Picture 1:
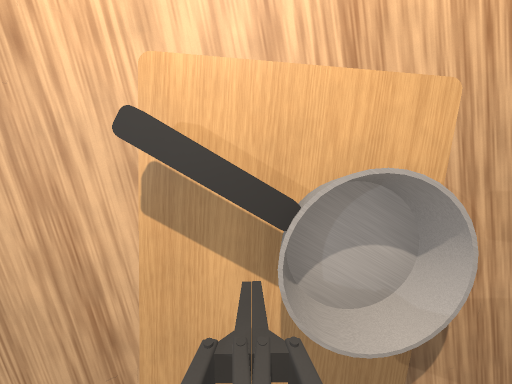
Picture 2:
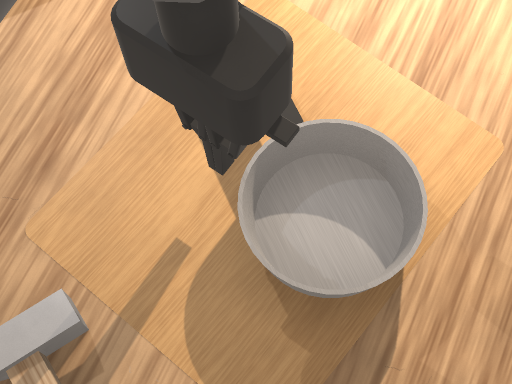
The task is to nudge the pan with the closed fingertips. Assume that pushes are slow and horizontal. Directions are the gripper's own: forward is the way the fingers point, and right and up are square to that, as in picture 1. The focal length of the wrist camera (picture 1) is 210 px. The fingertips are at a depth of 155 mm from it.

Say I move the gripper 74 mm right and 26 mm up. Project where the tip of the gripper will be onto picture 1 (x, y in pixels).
[353, 257]

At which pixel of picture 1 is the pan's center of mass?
[348, 246]

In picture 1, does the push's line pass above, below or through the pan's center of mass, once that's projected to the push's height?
Through it

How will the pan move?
It slides along with almost no turn.
